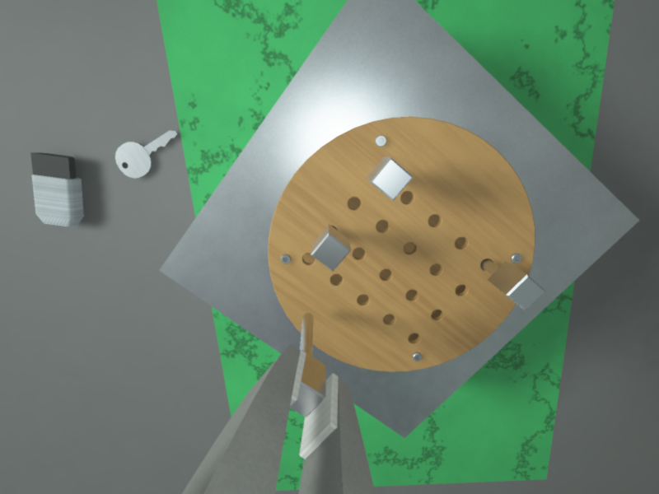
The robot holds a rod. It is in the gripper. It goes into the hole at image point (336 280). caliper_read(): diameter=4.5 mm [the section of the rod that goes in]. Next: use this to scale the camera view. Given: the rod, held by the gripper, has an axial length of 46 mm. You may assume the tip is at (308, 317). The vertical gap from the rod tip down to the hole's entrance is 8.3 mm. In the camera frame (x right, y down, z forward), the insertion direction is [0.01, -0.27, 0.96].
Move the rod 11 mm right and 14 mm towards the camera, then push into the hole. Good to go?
No. Tilt the rod's tail end 2° left and 3° towards the camera, pivoting on its tip. Then make that move, and push it straight in.
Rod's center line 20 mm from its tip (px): (306, 346)
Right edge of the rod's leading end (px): (313, 317)
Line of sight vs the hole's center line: 21°
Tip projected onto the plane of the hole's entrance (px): (309, 308)
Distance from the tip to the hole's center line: 18 mm
